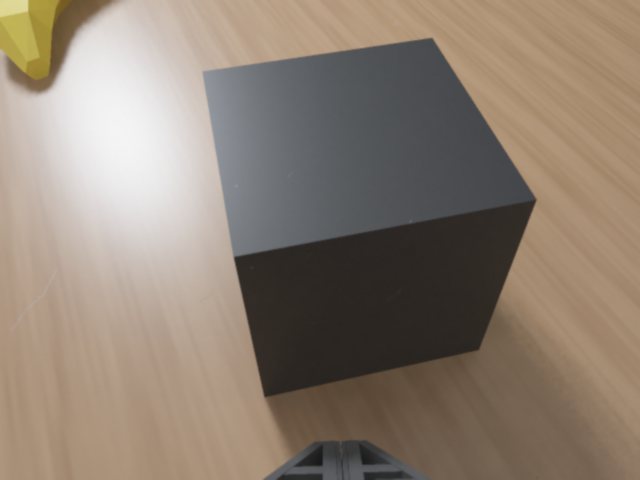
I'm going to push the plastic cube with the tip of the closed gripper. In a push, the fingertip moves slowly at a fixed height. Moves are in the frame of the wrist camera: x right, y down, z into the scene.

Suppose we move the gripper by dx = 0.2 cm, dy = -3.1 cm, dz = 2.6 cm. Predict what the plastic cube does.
It slides along with almost no turn.

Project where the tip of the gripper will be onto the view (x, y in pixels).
(347, 287)

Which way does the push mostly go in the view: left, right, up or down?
up

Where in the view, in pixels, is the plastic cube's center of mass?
(347, 218)
